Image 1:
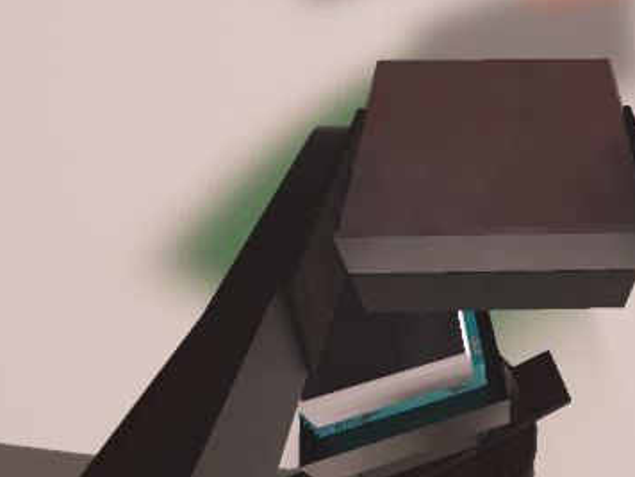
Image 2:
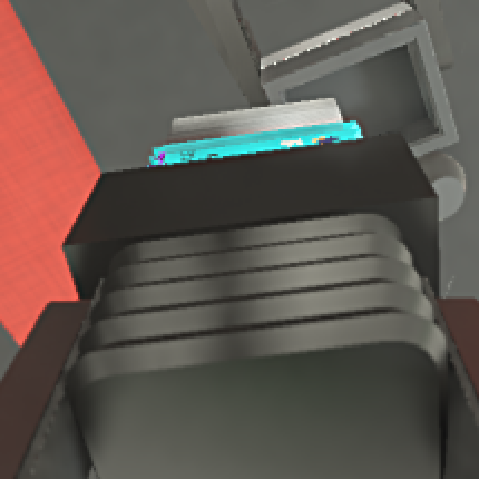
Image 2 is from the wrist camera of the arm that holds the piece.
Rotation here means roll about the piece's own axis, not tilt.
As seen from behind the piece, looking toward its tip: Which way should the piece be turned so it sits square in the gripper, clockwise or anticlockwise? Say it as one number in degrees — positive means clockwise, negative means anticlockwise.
8
